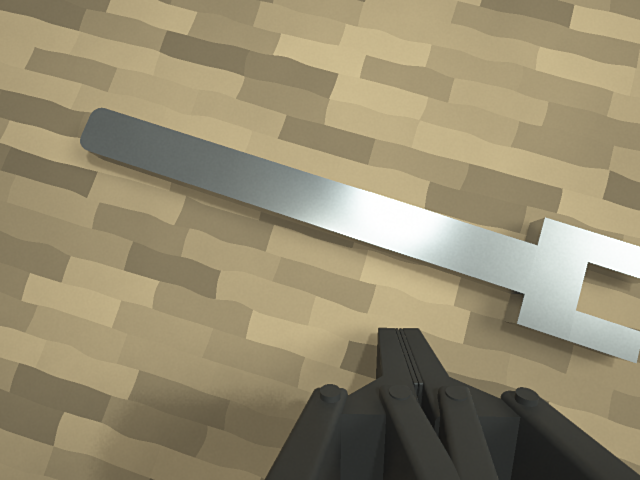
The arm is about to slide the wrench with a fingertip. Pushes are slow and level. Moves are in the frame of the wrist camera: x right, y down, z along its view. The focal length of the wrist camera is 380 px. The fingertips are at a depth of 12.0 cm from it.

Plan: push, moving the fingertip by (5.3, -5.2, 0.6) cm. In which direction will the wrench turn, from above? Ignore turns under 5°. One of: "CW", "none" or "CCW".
CCW
